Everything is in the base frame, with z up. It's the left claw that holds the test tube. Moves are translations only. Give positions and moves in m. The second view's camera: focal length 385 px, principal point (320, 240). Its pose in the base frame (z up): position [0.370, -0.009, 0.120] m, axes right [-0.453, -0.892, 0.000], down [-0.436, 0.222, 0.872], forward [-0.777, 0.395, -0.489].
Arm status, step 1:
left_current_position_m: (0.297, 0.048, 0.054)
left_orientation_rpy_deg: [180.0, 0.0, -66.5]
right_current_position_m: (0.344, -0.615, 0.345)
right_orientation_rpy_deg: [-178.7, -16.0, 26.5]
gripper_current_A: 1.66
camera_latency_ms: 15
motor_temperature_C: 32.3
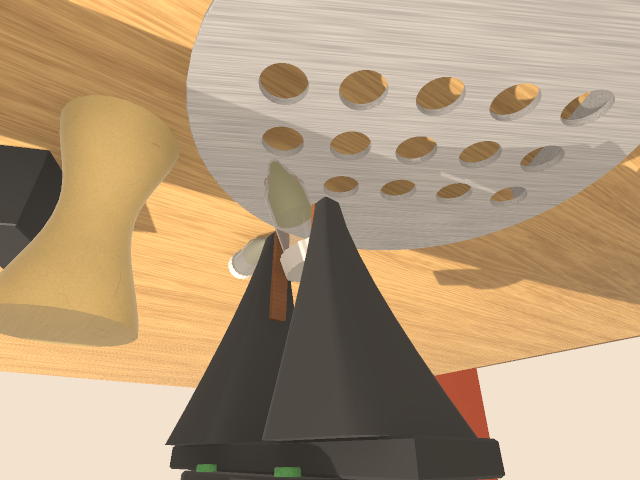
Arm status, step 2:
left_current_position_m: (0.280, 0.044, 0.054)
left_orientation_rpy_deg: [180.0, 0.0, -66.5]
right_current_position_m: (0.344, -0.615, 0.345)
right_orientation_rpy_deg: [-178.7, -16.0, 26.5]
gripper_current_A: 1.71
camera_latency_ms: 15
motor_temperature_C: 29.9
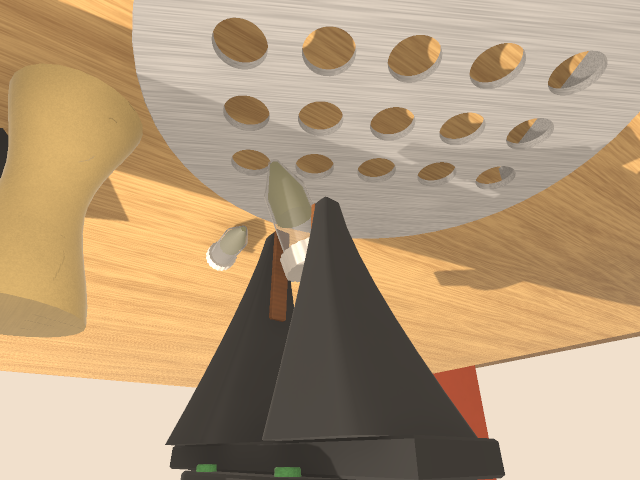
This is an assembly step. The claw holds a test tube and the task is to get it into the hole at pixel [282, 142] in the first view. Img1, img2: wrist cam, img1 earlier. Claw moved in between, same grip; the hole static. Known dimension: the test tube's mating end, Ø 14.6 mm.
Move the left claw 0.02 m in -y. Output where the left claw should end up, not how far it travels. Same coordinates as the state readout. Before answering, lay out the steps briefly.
Now at (0.280, 0.044, 0.054)
Move by (0.000, -0.020, 0.000)
x: 0.280 + 0.000 = 0.280
y: 0.044 - 0.020 = 0.024
z: 0.054 + 0.000 = 0.054
Answer: (0.280, 0.024, 0.054)
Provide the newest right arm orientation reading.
[-178.7, -16.0, 26.5]
